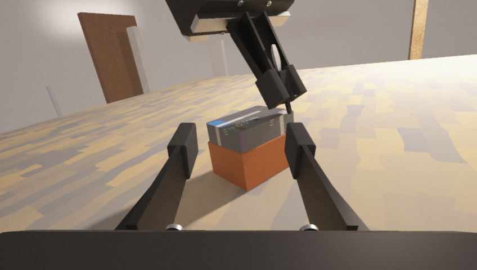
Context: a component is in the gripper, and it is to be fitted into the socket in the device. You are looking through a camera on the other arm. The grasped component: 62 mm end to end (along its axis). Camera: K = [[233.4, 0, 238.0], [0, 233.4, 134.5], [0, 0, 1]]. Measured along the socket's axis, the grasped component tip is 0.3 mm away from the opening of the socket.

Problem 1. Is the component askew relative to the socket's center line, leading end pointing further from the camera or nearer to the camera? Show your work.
If it were straight, the component would be seen about 74° from end-on
It's seen about 82° from end-on
Its tail end leans 82 - 74 = 8° further from the camera, so its leading end points nearer to the camera
Final answer: nearer
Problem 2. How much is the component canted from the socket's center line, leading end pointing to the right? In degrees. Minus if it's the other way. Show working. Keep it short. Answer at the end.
Leading end at (289,113)
50 mm back along its center line: (276,58)
If it were straight, that would be at (286,56)
The difference has a component of 9.6 px to the left
At about 1.19 px/mm, that's 9.6 / 1.19 = 8.1 mm
Its tail end leans asin(8.1 / 50) = 9° that way, so its leading end points to the right
Final answer: 9
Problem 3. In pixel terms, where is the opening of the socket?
(256,119)
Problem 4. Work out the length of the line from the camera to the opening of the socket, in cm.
21.2 cm
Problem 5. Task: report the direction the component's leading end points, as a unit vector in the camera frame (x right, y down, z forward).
[0.27, 0.95, 0.17]
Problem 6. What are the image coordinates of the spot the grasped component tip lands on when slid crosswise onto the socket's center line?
(256,119)
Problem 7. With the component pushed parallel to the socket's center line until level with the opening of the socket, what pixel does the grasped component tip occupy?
(289,114)
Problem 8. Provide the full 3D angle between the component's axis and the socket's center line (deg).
12
